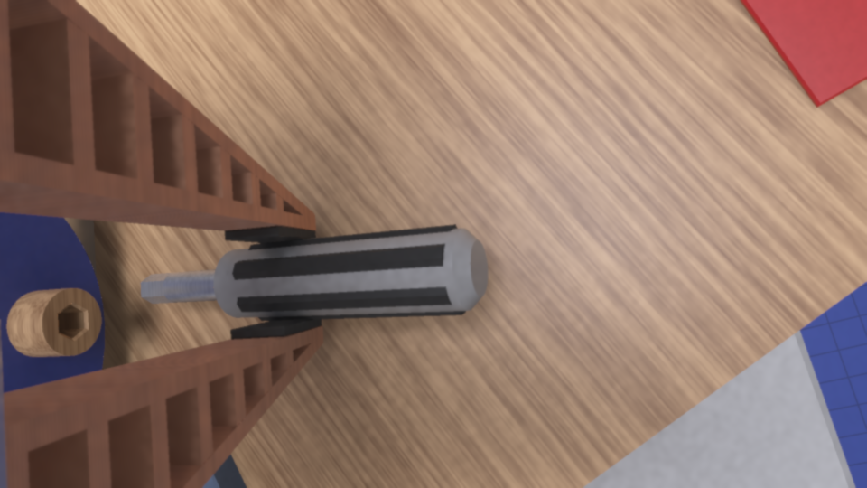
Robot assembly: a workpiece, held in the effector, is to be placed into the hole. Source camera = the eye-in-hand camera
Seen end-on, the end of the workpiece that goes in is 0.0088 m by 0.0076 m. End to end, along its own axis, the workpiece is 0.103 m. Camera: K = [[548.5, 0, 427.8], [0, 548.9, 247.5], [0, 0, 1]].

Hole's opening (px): (73, 321)
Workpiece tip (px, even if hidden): (150, 289)
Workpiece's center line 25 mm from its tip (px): (214, 285)
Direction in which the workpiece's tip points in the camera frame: [-0.92, 0.07, 0.39]
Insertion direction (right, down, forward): [-0.96, 0.08, 0.26]
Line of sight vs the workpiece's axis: 40 degrees

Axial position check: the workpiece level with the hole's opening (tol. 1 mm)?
No
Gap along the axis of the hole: 7.6 mm
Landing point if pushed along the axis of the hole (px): (129, 290)

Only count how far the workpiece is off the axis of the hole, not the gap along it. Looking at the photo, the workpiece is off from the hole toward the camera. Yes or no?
No

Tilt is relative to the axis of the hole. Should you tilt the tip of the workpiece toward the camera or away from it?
toward

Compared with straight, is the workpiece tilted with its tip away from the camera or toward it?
It's tilted with its tip away from the camera.

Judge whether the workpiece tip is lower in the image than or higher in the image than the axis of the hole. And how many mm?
Higher, 7.8 mm

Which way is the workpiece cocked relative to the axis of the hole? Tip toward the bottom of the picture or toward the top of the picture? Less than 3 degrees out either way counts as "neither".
neither
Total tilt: 8 degrees
